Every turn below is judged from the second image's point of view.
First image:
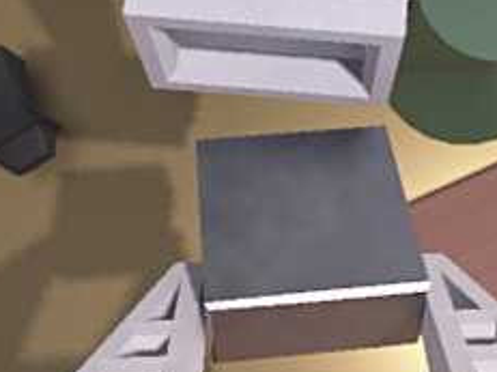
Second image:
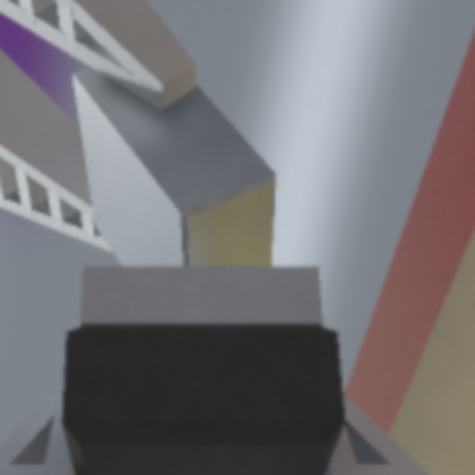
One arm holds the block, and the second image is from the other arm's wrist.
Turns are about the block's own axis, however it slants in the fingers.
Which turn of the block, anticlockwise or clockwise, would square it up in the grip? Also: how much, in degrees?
clockwise, 1 degree
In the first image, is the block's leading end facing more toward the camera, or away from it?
away
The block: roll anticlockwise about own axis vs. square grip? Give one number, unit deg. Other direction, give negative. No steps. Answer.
1
